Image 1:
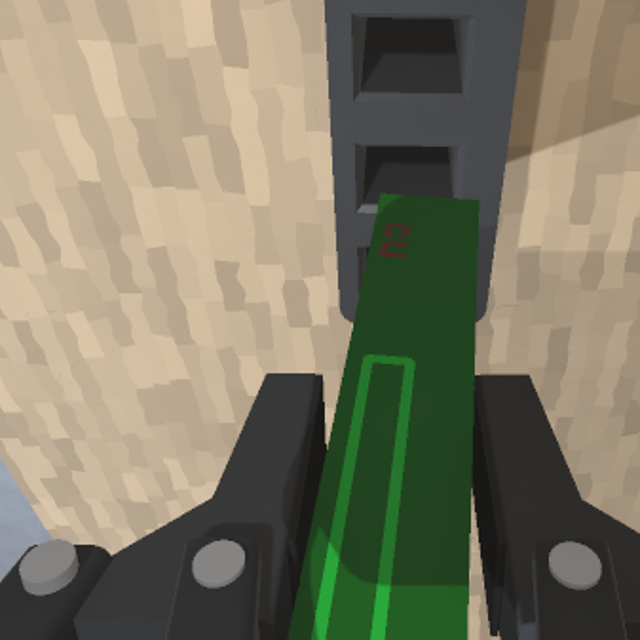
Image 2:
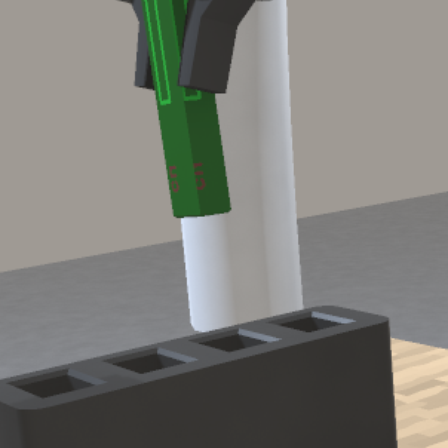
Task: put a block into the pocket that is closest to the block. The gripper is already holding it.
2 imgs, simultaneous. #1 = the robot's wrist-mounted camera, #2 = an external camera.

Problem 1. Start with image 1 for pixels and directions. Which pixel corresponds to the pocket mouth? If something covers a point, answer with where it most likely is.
(412, 59)
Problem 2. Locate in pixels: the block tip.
(429, 220)
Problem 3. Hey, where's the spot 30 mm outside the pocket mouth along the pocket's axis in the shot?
(414, 133)
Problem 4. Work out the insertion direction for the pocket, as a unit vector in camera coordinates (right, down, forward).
[0.00, -0.62, 0.78]
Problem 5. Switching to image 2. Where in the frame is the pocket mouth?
(234, 339)
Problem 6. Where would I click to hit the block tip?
(202, 215)
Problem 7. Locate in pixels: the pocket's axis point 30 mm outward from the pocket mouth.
(226, 253)
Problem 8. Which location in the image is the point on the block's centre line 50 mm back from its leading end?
(179, 60)
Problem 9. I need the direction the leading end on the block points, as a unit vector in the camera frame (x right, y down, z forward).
[0.12, 0.98, 0.14]
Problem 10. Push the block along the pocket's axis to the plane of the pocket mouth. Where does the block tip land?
(215, 346)
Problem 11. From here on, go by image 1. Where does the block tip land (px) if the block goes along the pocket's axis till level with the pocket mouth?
(423, 97)
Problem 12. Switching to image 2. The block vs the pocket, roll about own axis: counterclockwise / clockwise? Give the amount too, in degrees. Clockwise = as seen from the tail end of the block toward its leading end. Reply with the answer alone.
counterclockwise, 1 degree
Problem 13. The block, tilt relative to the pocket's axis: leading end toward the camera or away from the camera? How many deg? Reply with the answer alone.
toward, 5 degrees
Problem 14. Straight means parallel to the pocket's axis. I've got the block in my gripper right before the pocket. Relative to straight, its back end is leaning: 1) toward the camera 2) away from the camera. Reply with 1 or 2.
2
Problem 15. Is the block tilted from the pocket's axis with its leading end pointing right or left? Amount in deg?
right, 3 degrees
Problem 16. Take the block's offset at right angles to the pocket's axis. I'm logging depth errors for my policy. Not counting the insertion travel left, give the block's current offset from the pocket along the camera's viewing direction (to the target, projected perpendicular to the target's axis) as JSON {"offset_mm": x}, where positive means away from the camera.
{"offset_mm": -7.0}
